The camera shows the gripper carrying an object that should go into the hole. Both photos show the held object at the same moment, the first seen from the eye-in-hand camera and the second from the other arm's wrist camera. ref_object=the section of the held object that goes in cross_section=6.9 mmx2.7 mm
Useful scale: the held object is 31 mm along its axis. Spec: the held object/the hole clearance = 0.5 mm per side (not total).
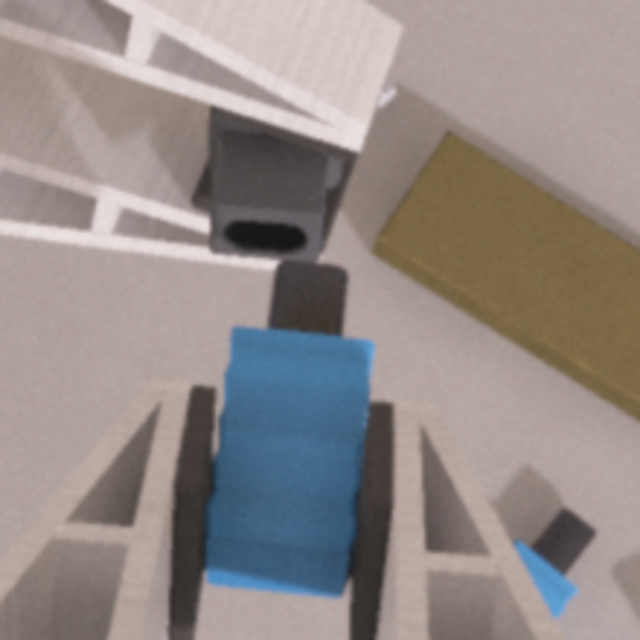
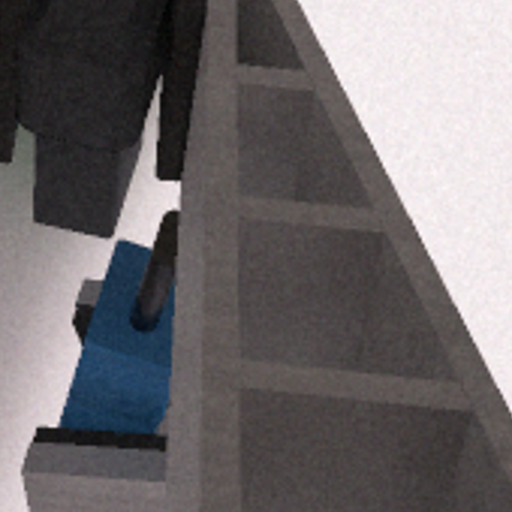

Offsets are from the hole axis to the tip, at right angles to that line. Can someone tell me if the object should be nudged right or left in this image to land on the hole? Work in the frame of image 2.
It should be nudged left.

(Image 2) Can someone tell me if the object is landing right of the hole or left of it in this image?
It's landing right of it.

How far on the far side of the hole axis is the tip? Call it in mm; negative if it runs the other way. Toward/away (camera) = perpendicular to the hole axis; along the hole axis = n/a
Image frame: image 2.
3.7

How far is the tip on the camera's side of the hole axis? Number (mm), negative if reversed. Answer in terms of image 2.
-3.7

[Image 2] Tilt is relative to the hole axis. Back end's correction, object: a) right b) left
a

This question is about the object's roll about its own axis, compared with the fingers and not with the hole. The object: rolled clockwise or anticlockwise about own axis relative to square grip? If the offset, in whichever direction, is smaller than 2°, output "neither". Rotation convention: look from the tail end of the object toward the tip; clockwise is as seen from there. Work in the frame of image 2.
neither

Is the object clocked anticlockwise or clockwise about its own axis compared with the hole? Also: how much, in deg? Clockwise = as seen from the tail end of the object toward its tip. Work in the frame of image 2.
0°
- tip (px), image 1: (311, 270)
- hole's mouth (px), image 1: (265, 237)
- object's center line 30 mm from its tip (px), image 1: (277, 557)
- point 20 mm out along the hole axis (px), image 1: (247, 389)
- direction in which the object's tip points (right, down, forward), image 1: [0.08, -0.86, 0.50]
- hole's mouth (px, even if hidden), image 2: (88, 183)
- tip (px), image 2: (171, 237)
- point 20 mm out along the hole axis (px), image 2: (80, 322)
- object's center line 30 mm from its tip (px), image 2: (110, 413)
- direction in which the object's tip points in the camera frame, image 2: [0.20, -0.70, -0.69]
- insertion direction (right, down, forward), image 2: [0.06, -0.72, -0.69]
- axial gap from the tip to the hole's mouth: 10.9 mm
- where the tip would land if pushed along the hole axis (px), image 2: (180, 158)
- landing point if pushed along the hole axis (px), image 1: (319, 190)

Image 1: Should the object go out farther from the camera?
Yes

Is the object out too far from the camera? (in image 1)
No
